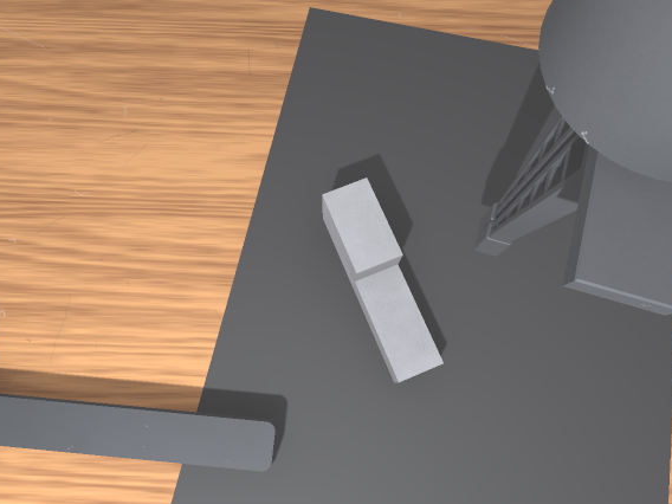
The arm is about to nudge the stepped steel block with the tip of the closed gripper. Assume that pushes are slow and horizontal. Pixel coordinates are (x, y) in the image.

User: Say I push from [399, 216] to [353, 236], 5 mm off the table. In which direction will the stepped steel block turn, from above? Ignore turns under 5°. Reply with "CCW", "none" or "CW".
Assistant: CCW
